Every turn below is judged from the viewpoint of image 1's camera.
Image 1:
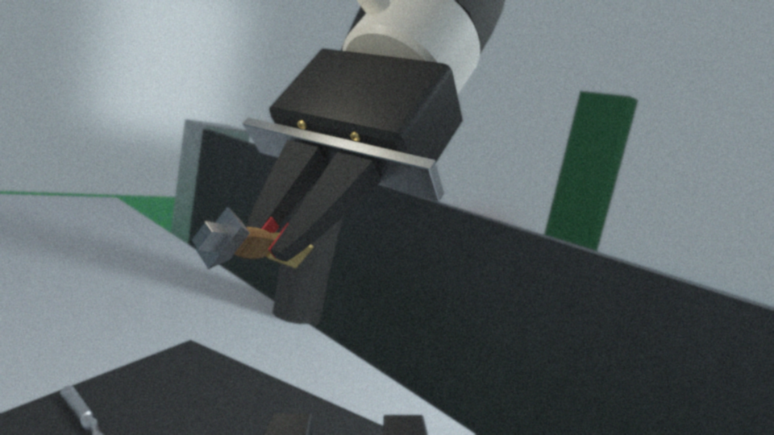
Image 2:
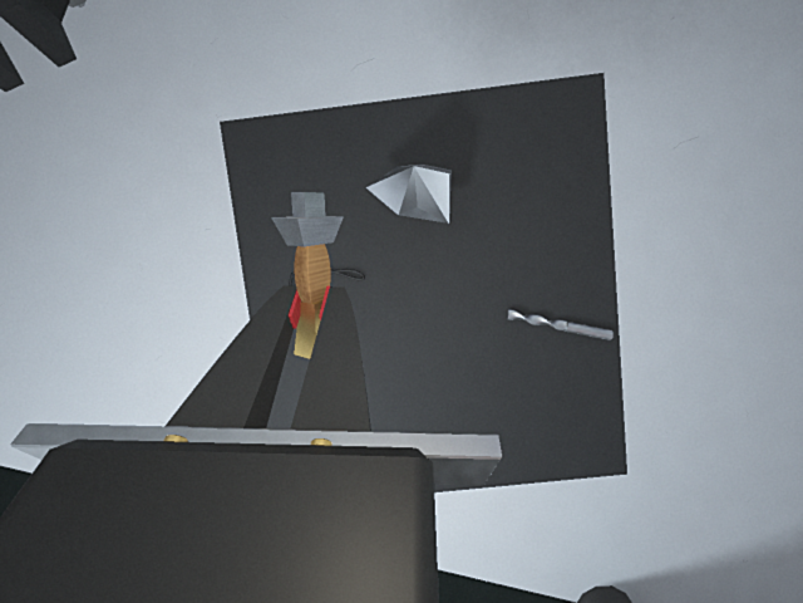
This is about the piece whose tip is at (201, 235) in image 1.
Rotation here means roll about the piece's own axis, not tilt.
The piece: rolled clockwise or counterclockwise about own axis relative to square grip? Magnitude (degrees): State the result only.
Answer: 26.8° clockwise
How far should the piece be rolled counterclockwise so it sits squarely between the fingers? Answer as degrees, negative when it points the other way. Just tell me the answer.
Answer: 26.8
